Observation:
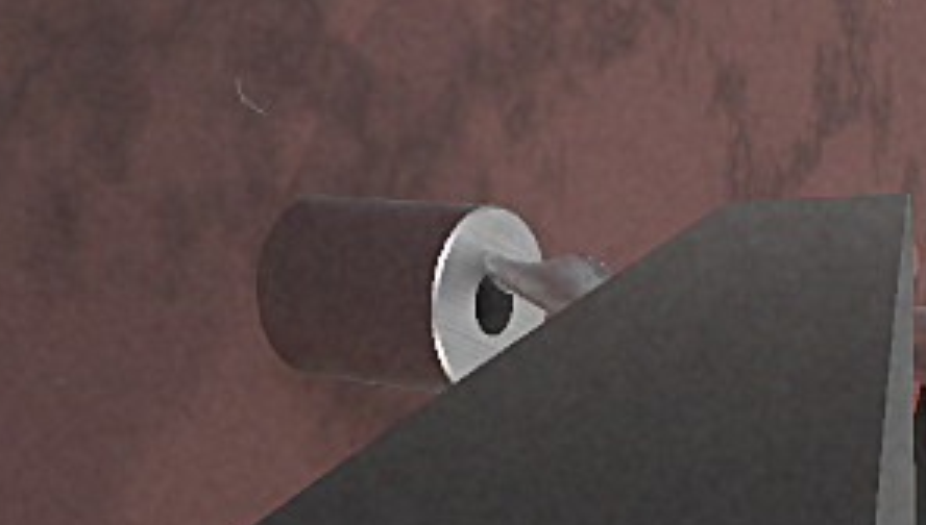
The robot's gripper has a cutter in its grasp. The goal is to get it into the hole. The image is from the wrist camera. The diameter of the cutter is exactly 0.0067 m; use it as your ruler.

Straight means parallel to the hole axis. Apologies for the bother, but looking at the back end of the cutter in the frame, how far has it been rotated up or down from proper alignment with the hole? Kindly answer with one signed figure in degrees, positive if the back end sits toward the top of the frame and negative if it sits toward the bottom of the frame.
-4.3°

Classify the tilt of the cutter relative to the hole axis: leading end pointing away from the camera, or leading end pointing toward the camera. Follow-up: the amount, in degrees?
7.5° away

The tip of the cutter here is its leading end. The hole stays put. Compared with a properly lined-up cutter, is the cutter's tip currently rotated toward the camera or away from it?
The tip is rotated 7.5° away from the camera.
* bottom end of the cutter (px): [499, 271]
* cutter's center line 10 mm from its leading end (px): [567, 284]

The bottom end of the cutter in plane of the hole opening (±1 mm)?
yes
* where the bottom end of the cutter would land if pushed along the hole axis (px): [496, 271]
